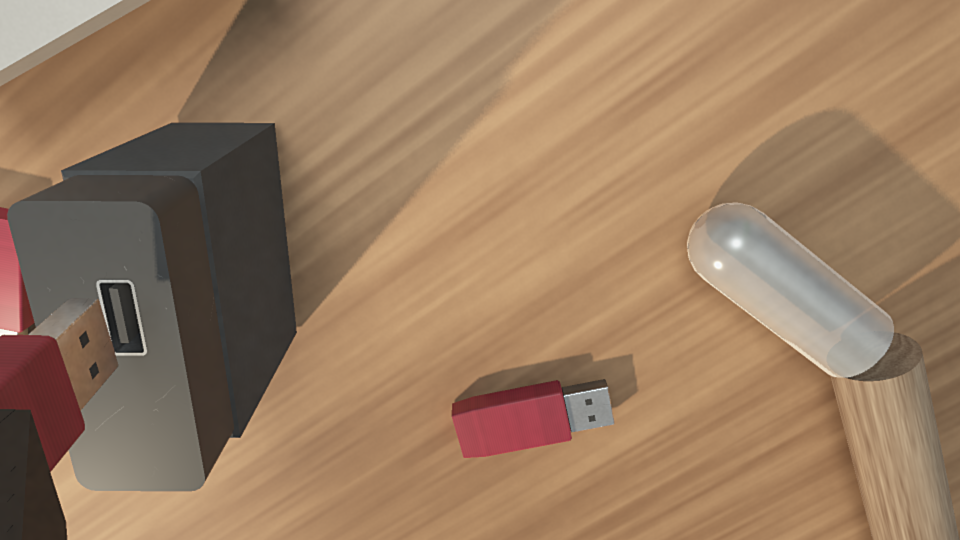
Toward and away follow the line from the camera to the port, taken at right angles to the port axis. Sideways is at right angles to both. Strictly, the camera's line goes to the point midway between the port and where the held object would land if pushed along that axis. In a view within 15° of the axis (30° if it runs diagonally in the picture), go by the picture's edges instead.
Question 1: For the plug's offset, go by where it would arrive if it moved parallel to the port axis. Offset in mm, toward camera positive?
1.1 mm
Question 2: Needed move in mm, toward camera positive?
-1.1 mm
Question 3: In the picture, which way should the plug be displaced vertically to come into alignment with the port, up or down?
Down
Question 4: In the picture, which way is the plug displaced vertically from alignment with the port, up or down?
Up
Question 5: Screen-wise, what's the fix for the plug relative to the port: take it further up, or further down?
Take it further down on the screen.
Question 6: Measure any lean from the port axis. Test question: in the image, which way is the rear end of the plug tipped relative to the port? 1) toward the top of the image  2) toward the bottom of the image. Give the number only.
2
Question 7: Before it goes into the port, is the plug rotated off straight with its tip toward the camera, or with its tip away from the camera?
It's rotated with its tip toward the camera.
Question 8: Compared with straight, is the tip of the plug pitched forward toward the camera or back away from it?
The tip is pitched forward toward the camera.
